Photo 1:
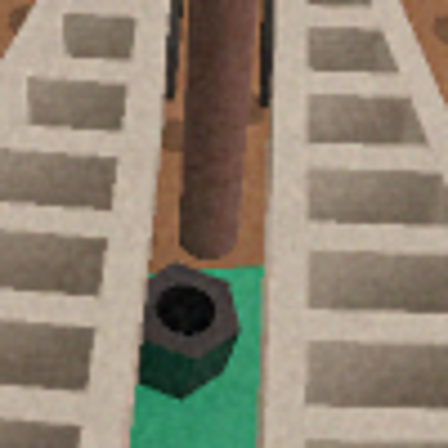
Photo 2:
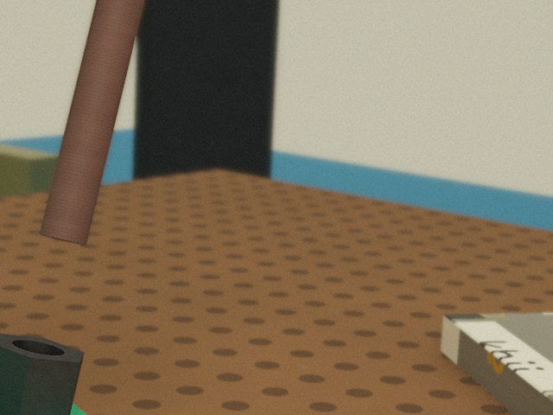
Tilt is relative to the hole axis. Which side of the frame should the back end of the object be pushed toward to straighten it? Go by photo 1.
Right
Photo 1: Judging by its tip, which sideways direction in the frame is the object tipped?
Right
